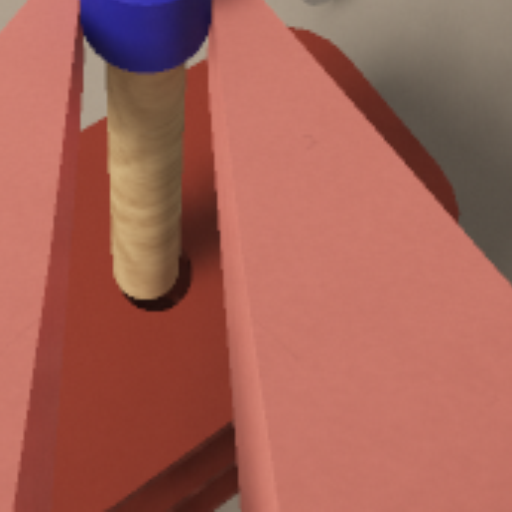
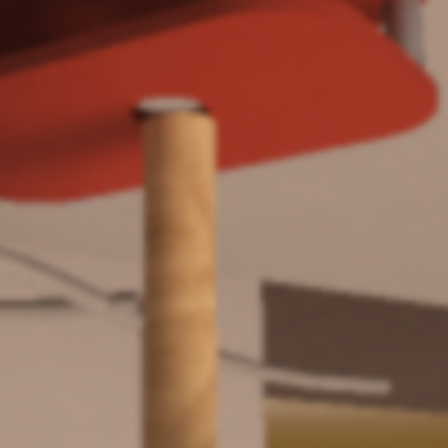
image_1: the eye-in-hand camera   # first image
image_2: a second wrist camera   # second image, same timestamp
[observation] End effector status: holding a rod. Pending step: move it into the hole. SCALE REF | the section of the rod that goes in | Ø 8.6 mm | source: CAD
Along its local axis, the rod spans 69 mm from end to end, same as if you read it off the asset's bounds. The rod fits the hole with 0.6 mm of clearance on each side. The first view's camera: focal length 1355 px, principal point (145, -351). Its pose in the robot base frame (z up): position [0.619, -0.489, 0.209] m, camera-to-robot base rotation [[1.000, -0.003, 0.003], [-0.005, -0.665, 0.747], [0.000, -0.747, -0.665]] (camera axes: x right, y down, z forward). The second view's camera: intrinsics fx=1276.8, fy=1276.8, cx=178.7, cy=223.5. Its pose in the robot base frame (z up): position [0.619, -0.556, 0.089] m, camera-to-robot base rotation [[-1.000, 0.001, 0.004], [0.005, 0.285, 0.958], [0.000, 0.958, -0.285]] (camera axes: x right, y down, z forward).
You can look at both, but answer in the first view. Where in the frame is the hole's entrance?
(154, 273)
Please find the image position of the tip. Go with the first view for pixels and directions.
(145, 265)
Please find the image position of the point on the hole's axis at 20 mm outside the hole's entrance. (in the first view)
(155, 199)
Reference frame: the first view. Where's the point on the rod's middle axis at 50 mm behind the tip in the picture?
(145, 53)
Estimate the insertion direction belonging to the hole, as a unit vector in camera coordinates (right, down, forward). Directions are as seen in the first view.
[0.00, 0.75, 0.67]
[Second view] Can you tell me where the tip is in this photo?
(179, 125)
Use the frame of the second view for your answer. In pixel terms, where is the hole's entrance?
(169, 113)
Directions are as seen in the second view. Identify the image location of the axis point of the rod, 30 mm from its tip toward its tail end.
(179, 368)
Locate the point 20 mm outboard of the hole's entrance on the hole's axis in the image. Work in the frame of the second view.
(169, 272)
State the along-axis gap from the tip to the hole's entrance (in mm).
1.4 mm
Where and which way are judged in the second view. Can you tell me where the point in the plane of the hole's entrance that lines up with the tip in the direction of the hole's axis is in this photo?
(179, 114)
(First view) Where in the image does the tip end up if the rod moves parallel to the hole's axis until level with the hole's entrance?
(145, 270)
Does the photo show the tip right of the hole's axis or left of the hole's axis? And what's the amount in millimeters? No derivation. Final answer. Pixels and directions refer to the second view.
right, 1.2 mm
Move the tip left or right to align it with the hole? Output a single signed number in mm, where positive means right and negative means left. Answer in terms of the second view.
-1.2
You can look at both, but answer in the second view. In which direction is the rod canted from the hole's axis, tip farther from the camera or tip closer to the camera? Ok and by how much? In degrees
0.0 degrees
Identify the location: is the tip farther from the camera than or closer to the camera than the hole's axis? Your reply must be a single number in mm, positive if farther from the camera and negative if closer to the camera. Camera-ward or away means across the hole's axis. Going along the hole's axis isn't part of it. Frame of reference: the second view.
+0.3
